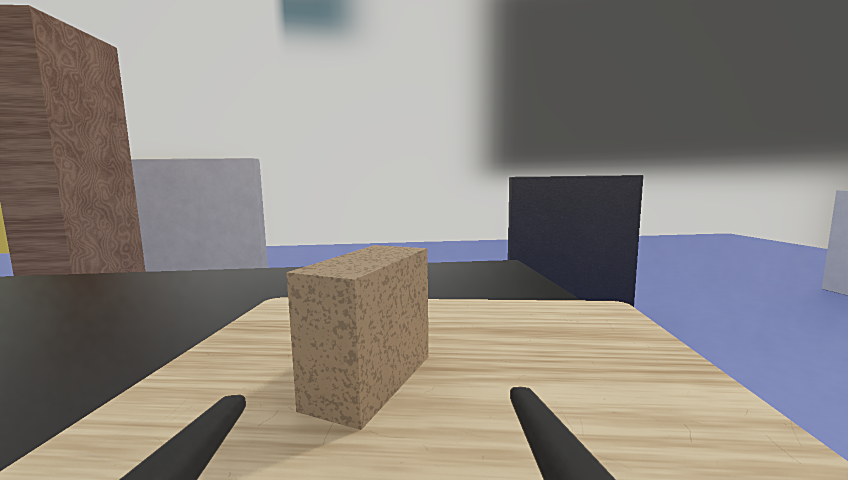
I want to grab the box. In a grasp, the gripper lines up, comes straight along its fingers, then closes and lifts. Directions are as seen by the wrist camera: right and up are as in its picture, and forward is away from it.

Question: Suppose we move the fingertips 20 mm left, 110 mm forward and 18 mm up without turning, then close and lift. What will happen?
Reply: The fingers miss it, and close on air.

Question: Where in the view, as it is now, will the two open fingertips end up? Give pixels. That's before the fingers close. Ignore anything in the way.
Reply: (300, 286) and (428, 283)

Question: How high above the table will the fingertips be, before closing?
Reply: 92 mm

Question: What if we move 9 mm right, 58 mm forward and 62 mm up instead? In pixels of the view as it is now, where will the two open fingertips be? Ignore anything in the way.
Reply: (331, 194) and (500, 191)

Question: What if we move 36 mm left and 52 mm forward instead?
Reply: (215, 347) and (391, 343)

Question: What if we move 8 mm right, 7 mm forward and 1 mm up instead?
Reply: (284, 388) and (530, 381)

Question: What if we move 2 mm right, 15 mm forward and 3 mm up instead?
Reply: (276, 369) and (506, 363)
